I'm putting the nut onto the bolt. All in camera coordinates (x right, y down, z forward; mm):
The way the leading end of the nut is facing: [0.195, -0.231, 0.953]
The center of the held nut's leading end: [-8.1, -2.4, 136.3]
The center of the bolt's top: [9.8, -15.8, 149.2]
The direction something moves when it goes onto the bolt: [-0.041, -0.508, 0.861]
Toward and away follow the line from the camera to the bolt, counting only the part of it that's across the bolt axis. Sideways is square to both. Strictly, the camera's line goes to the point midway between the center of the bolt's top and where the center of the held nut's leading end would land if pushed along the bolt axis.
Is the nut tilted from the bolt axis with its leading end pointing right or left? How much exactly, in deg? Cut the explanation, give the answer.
right, 12°
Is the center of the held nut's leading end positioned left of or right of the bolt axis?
left
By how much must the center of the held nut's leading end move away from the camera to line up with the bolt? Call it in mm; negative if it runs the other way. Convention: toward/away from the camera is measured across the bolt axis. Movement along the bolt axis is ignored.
-3.2
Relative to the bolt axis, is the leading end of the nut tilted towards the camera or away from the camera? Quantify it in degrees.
away, 18°
